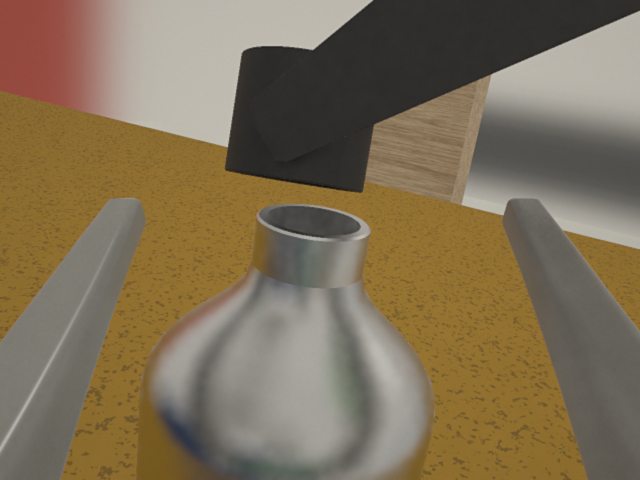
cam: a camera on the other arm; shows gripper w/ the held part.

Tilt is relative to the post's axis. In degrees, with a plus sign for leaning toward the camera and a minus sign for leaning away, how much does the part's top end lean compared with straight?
-14°
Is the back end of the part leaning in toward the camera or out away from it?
away
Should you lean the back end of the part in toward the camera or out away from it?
toward
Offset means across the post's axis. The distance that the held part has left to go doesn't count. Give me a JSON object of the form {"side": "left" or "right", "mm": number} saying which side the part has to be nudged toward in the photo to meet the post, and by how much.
{"side": "right", "mm": 5.8}
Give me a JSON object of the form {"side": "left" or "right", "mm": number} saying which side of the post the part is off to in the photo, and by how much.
{"side": "left", "mm": 5.8}
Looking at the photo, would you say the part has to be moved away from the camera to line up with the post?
No
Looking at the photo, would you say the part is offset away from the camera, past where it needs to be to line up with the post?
Yes
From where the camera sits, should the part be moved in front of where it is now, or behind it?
in front
